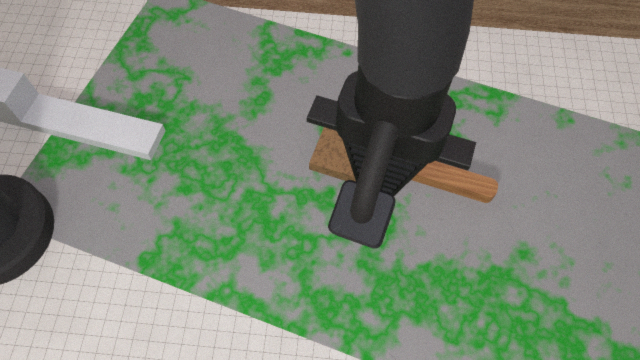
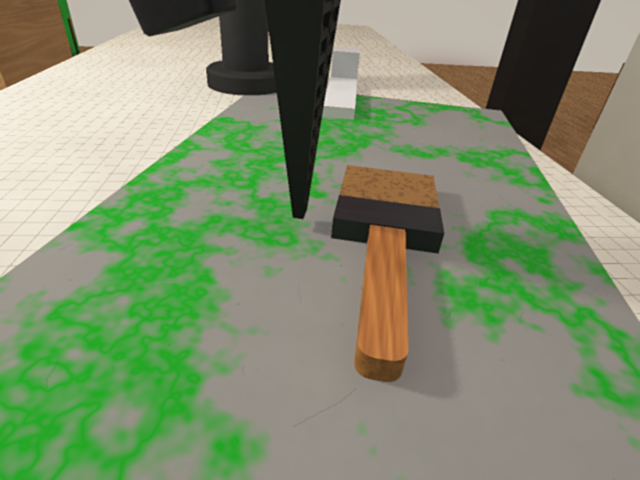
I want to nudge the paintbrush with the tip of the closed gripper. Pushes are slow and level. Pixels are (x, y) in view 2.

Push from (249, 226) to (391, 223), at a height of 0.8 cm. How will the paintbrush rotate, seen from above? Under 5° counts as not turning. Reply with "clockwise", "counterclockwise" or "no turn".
no turn
